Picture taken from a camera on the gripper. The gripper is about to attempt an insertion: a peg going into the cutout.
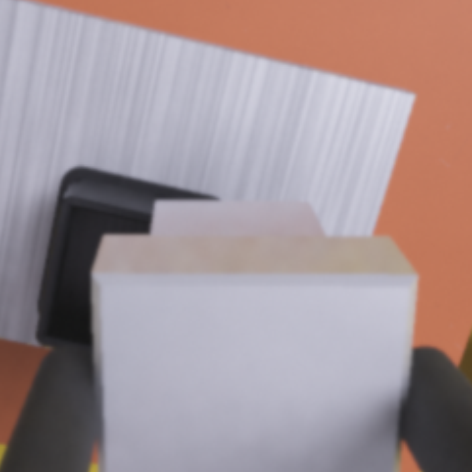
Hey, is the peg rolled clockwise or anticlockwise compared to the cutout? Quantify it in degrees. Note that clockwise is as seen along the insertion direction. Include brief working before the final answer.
Across its tip, its midline runs from (156, 273) to (305, 274)
Matched to the cutout, that would run from (157, 257) to (302, 290)
So it's rolled about 13° anticlockwise
=> Anticlockwise, 13°
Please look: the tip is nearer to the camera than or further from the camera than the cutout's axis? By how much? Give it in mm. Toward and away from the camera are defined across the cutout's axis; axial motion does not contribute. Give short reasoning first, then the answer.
Tip at (230, 274), cutout at (126, 289)
Gap along the axis ≈ 10.7 mm
Pushed straight in, it lands at (228, 255)
Its miss has a component of 37.8 px nearer to the camera
Scale that way ≈ 5.37 px/mm
Offset = 37.8 / 5.37 = 7.0 mm
=> Nearer, 7.0 mm
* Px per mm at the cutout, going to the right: 5.6
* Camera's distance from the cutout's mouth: 17.1 cm
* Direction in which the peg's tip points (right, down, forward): [0.01, -0.35, 0.94]
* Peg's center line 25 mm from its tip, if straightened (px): (237, 327)
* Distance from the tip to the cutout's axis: 19.2 mm
